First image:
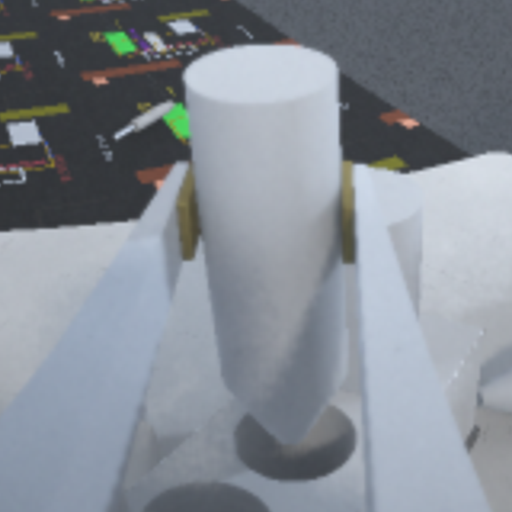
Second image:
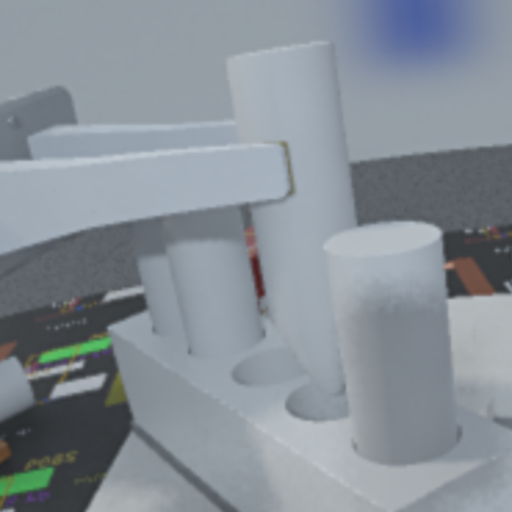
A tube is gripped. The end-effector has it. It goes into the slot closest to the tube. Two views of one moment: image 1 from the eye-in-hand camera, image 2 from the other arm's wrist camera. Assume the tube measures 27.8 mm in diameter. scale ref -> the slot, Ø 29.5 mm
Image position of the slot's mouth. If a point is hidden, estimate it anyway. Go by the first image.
[294, 437]
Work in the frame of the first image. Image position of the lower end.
[290, 434]
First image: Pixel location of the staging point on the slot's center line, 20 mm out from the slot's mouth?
[291, 385]
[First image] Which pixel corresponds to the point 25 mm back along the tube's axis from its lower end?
[284, 367]
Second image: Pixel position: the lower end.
[331, 389]
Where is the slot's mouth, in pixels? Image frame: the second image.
[333, 396]
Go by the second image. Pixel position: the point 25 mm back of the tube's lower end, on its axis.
[319, 312]
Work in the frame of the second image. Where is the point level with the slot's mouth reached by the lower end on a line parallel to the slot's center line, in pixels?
[332, 395]
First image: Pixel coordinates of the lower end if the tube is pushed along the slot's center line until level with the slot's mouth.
[290, 439]
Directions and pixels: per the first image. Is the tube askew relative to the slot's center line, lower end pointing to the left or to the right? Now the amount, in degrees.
1.0° right
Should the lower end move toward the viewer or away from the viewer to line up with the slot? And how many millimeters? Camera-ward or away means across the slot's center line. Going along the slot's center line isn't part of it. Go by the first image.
0.6 mm away
